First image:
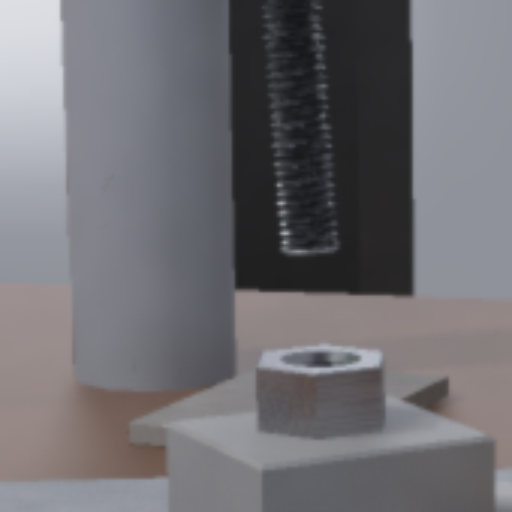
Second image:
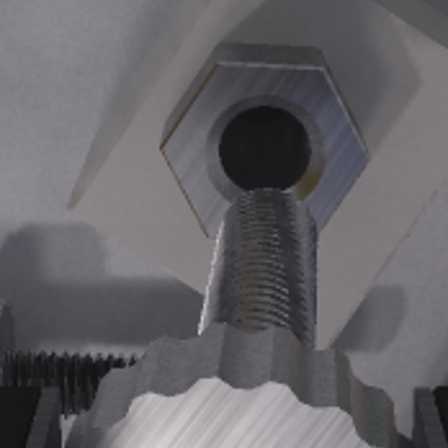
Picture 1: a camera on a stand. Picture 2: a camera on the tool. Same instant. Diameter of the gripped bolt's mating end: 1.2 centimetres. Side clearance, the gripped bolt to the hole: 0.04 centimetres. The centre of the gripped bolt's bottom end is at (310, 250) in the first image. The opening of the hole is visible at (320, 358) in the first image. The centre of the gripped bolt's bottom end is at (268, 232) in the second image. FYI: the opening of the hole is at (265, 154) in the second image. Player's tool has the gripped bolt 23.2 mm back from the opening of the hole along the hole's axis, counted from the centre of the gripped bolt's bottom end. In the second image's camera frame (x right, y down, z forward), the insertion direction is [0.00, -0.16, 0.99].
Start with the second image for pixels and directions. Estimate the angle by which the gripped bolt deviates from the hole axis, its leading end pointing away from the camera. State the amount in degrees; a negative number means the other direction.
-1
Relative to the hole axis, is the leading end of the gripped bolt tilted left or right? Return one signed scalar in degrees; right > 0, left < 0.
+3
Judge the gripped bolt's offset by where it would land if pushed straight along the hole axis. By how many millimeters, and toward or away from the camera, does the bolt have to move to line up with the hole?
3.2 mm toward the camera.
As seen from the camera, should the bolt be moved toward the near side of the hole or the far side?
near
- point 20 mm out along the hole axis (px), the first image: (319, 263)
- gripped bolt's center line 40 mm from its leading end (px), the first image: (295, 53)
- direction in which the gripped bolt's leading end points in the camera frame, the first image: [0.04, 0.97, 0.24]
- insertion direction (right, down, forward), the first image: [-0.02, 0.97, 0.24]
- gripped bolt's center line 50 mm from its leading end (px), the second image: (246, 434)
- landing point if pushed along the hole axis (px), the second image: (264, 177)
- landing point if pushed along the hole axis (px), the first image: (312, 361)
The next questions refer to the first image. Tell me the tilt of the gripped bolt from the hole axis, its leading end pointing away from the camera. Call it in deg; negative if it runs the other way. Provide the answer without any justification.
-1
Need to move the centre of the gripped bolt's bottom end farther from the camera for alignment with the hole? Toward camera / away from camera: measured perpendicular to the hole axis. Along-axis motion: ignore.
yes
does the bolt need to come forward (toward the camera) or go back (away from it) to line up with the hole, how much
back, 2.8 mm
